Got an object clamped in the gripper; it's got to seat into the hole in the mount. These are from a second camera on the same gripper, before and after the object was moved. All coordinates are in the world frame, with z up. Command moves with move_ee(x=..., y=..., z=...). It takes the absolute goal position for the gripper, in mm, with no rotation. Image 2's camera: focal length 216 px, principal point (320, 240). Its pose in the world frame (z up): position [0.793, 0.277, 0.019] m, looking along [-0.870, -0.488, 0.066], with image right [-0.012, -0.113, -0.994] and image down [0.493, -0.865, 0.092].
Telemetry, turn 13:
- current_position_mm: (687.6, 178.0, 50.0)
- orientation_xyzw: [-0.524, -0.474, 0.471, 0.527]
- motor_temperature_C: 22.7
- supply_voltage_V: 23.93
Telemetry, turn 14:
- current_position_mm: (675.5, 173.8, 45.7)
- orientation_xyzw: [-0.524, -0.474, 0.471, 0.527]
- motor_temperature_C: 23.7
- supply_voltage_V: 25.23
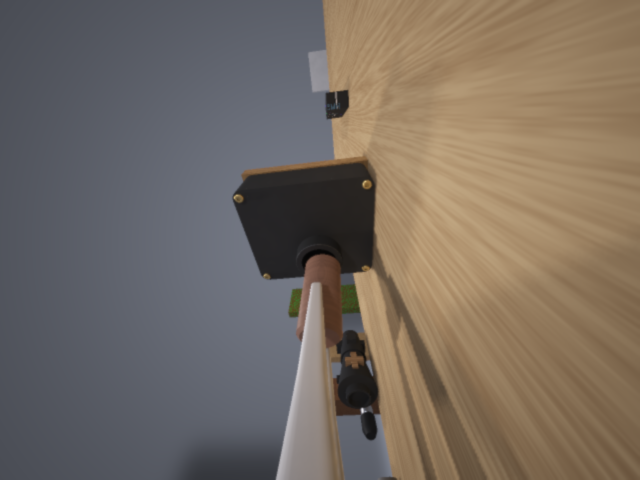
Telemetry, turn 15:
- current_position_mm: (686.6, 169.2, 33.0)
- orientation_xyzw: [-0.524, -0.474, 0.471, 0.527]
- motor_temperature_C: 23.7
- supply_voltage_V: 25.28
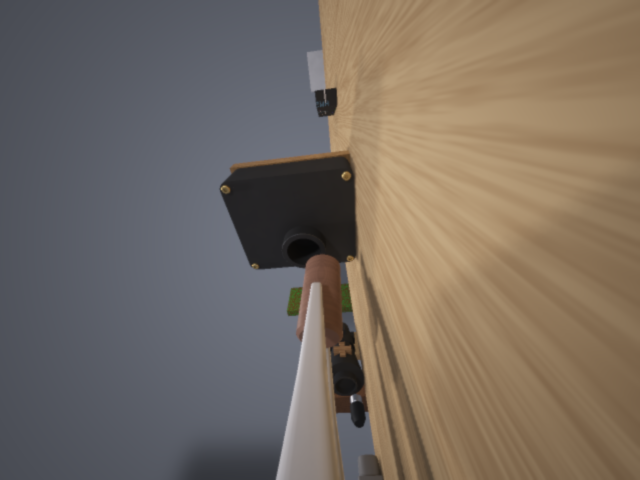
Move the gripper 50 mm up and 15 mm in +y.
move_ee(x=686.6, y=184.2, z=83.0)
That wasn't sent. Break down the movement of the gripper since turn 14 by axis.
(11.1, -4.6, -12.7)
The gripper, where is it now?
(686.6, 169.2, 33.0)
